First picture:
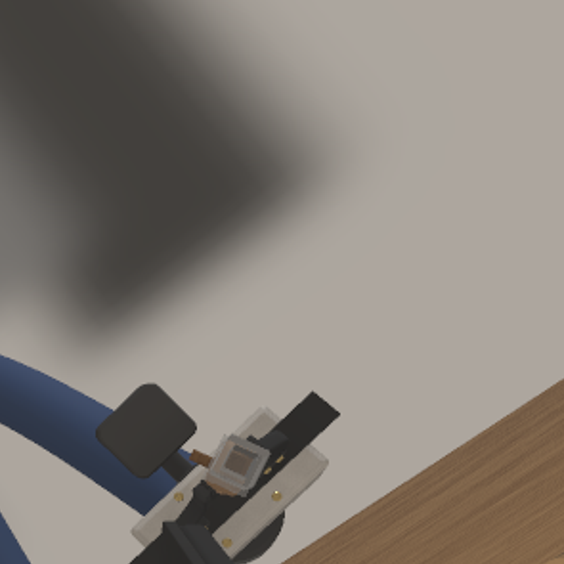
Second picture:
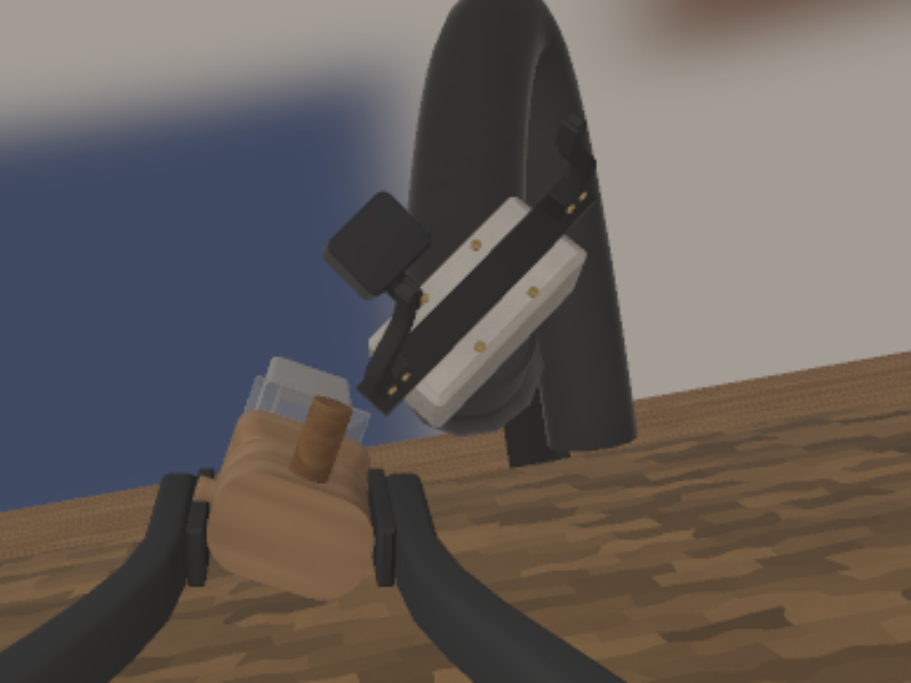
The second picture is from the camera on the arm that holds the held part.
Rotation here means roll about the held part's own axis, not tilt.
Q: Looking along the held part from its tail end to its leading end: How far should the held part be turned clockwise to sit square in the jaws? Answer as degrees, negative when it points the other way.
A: -19
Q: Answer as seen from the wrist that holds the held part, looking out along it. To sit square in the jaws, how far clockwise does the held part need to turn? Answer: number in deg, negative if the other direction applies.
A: -19
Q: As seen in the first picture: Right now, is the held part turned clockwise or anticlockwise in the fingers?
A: anticlockwise
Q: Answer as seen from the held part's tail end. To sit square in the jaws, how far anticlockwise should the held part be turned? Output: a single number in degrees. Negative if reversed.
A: +19
